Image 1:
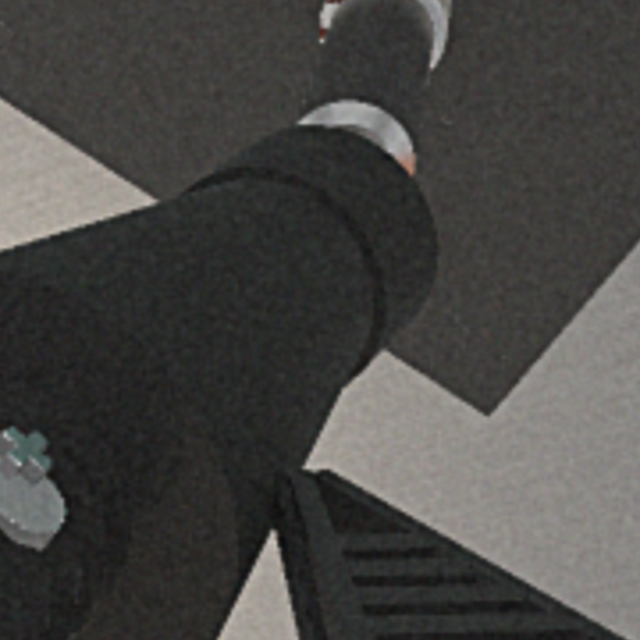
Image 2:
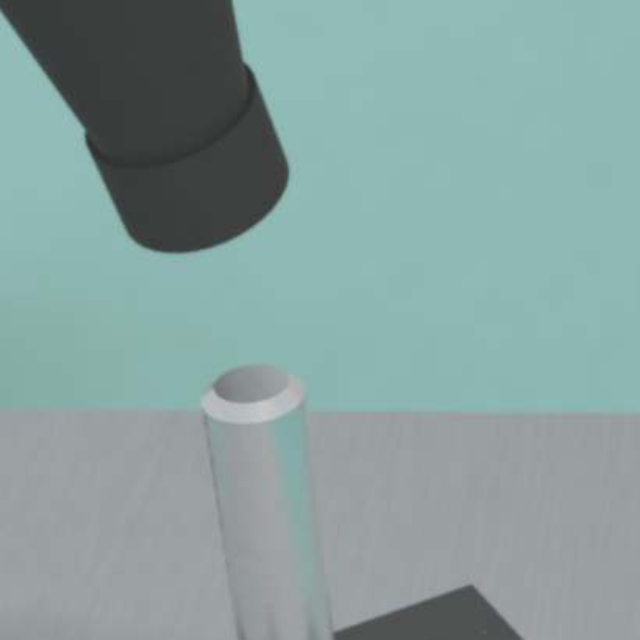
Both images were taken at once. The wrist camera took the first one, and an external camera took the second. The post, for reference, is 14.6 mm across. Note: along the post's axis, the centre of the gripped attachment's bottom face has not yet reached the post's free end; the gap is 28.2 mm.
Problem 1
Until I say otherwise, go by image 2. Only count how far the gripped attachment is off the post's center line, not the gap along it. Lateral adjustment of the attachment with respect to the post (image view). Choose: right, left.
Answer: Right
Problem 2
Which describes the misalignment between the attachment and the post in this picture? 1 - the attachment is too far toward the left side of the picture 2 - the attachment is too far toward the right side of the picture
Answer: 1
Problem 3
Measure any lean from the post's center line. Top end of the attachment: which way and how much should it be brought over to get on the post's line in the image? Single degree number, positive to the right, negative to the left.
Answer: 12°
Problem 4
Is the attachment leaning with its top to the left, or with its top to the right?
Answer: Top to the left
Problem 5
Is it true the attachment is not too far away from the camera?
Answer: No
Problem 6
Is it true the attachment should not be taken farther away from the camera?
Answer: Yes
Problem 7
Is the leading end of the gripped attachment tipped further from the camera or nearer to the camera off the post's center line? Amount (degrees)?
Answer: 11° further
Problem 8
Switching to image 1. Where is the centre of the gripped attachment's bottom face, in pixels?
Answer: (325, 237)
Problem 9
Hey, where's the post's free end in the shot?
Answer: (348, 168)
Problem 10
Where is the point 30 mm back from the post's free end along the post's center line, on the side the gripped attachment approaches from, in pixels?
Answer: (320, 276)
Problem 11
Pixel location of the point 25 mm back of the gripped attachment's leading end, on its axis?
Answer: (217, 327)
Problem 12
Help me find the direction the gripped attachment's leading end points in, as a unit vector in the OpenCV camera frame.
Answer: [0.49, -0.31, 0.82]
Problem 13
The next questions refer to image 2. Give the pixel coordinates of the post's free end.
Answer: (251, 383)
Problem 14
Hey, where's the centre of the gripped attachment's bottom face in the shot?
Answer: (206, 195)
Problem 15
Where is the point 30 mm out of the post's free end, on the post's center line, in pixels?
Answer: (224, 187)
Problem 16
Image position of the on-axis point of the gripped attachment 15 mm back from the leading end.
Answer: (168, 106)
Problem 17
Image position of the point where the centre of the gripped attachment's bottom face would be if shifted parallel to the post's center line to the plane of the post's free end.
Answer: (231, 377)
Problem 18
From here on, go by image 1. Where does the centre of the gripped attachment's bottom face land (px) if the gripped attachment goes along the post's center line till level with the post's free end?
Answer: (350, 139)
